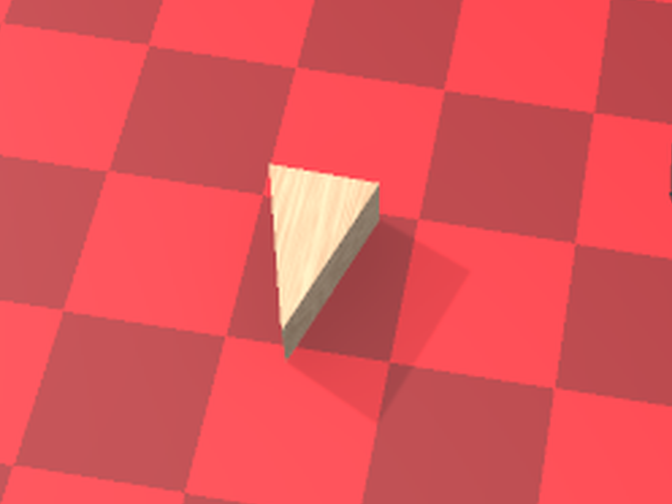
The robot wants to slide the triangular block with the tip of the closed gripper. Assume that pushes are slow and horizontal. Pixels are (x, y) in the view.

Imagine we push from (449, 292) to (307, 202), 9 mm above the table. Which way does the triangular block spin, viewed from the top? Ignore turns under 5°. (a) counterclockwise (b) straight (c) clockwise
a
